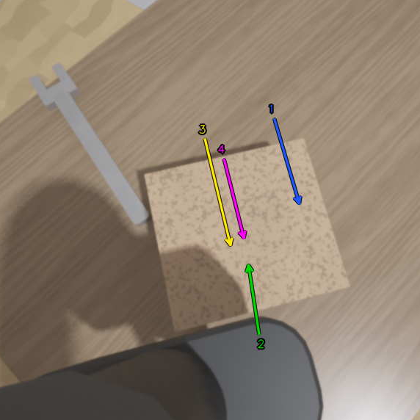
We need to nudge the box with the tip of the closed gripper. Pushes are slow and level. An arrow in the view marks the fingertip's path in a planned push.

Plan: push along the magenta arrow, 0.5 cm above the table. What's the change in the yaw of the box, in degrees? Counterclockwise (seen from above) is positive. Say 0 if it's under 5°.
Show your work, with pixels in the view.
The push goes from (224, 159) to (243, 237).
In the view, it goes mostly down.
The center of mass is at (243, 237). Projected to the push's height, it's at (244, 244).
The push's line passes through the center of mass.
Pushing down, through the center of mass, slides it with almost no turn.
Answer: 0
